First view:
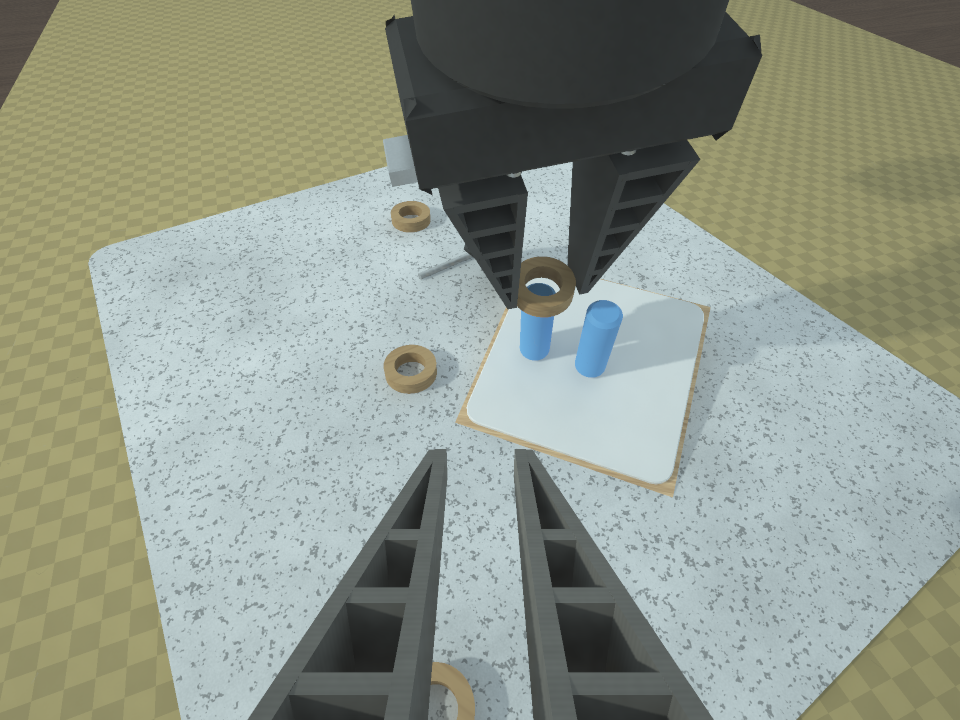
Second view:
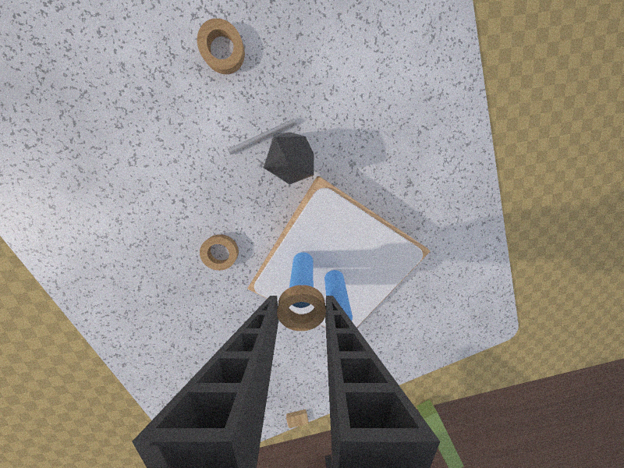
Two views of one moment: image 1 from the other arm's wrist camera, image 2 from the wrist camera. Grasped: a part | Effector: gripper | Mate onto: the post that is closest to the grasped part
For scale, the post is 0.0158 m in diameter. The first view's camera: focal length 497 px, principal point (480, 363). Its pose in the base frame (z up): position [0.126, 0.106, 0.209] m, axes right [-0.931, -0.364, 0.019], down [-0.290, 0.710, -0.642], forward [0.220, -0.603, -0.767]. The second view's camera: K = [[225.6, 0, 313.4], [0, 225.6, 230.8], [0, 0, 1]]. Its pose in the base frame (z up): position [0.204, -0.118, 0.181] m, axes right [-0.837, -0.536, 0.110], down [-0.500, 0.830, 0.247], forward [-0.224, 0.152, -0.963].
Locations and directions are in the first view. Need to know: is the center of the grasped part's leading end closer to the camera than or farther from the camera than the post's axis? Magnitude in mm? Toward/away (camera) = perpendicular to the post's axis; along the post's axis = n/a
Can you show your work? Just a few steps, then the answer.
The first view: leading end at (541, 292), post at (539, 293)
The second view: leading end at (301, 303), post at (300, 299)
Let g be the gap along the axis, d the offset away from the first view's camera, and s the offset to the right in the first view
s ≈ 1.0 mm
In the first view it looks 0.9 mm out along the axis: 0.62 g + 0.79 d = 0.9
In the second view it looks 2.0 mm out along the axis: 0.65 g - 0.74 d + 0.2 s = 2.0
Solving: g = 2.1 mm, d = -0.5 mm
So: Closer, 0.5 mm
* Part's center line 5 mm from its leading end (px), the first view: (543, 285)
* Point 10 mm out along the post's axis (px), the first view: (540, 279)
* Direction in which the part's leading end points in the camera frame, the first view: [0.01, 0.49, 0.87]
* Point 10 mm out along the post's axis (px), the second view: (299, 311)
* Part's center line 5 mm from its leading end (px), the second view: (301, 309)
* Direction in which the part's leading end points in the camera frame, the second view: [-0.04, -0.41, 0.91]
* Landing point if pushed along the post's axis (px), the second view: (301, 301)
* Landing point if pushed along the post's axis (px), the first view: (541, 295)
